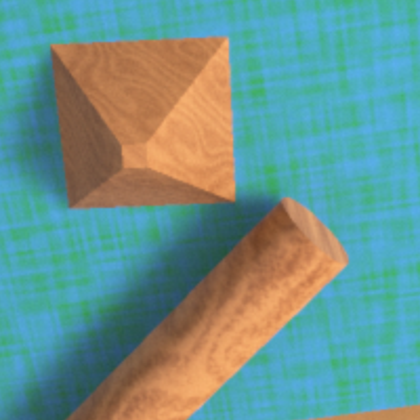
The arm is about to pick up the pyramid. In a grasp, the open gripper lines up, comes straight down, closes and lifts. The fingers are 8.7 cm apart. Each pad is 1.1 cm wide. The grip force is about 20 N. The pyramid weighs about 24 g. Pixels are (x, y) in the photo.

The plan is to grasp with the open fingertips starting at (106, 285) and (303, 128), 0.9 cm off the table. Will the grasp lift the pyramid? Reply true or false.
false
